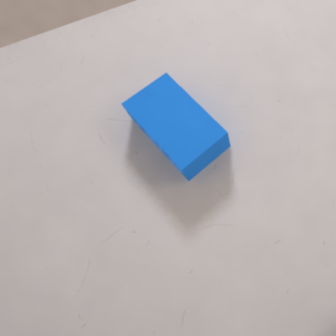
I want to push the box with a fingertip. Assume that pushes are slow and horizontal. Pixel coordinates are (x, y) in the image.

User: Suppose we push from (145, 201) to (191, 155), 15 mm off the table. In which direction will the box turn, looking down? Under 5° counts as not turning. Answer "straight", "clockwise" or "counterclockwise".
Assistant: counterclockwise
